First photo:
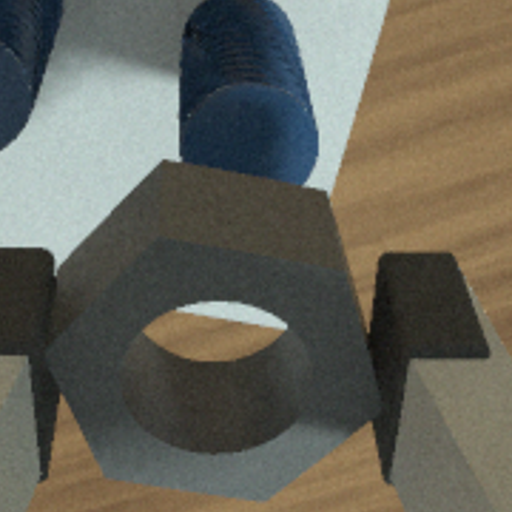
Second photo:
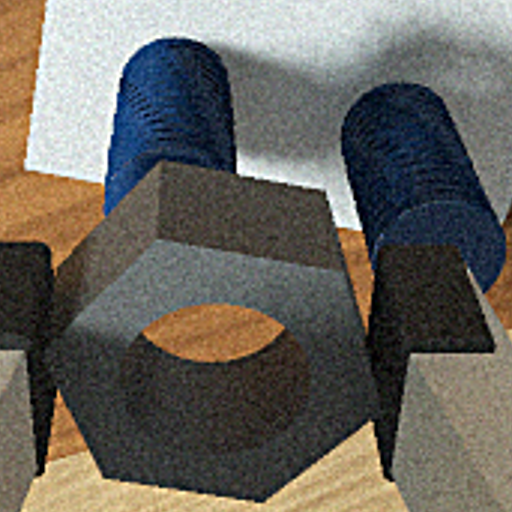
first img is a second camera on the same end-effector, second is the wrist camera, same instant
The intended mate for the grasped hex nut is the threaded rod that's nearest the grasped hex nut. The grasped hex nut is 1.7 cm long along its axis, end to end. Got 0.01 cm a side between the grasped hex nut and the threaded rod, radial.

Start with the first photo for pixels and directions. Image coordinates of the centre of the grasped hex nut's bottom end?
[214, 292]

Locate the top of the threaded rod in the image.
[249, 149]

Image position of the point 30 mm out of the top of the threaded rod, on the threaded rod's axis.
[261, 265]

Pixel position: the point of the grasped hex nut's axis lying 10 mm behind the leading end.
[215, 342]

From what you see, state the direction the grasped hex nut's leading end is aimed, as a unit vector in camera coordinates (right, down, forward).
[0.02, -0.59, 0.81]

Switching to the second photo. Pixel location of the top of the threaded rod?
[170, 212]

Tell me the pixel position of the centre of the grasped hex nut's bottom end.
[211, 293]

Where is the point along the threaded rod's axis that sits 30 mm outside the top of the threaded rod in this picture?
[167, 337]

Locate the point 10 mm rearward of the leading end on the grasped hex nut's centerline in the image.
[213, 343]

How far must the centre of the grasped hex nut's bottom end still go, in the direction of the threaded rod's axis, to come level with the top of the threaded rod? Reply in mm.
28.1 mm

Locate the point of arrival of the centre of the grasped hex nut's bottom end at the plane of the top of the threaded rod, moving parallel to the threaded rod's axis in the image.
[208, 181]

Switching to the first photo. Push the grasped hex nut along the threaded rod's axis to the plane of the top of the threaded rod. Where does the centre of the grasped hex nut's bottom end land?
[210, 181]

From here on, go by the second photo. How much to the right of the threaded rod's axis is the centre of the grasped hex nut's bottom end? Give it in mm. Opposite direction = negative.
5.3

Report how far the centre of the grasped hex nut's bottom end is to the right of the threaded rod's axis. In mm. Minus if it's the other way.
5.3

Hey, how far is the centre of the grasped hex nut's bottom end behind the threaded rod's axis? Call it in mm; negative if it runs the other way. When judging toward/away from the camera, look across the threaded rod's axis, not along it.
-5.0
